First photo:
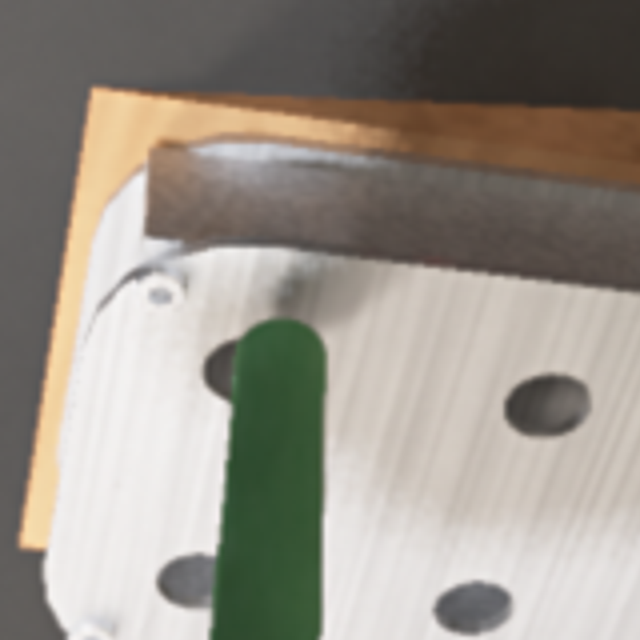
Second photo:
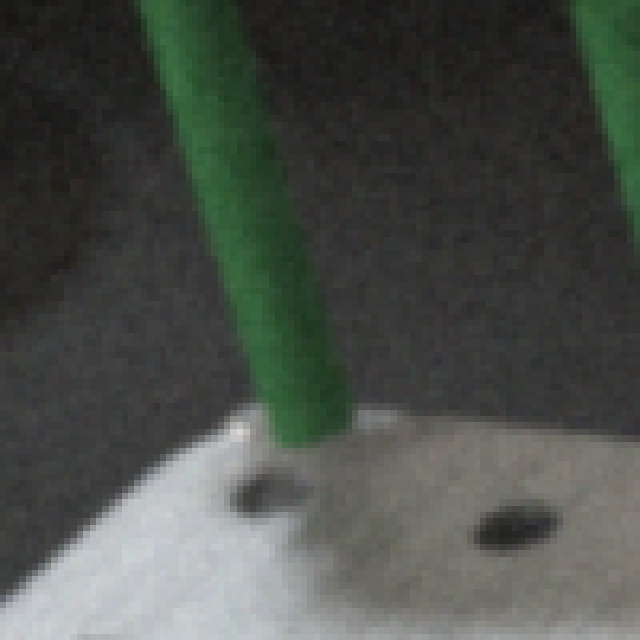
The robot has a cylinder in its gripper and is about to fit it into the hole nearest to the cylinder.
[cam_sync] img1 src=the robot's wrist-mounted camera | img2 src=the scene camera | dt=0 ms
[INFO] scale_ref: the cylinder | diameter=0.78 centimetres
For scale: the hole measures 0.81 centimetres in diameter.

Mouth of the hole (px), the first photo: [247, 371]
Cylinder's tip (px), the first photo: [281, 355]
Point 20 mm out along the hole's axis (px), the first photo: [251, 551]
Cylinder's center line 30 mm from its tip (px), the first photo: [266, 619]
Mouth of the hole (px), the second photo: [274, 492]
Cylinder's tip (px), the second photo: [315, 428]
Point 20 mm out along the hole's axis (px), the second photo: [212, 298]
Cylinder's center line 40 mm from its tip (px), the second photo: [190, 13]
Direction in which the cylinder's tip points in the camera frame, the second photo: [0.25, 0.93, 0.28]
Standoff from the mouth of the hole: 3.5 mm
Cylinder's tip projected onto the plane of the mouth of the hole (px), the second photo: [326, 461]
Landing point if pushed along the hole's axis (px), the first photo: [280, 327]
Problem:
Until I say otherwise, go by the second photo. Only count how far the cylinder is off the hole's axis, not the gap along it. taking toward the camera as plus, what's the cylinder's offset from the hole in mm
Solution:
-2.4 mm
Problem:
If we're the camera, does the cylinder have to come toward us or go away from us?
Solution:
toward us
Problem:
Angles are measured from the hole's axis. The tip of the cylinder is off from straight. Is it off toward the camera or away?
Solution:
toward
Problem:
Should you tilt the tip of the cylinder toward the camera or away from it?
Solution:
away
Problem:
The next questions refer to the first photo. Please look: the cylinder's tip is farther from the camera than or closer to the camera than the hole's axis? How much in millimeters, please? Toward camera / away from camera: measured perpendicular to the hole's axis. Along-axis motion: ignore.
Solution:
Closer, 4.9 mm
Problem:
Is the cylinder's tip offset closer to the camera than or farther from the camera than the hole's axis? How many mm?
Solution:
Closer, 4.9 mm
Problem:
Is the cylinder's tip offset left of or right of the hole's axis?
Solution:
Right
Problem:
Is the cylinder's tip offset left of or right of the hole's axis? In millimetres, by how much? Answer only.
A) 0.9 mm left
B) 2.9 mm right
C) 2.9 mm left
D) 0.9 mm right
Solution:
B
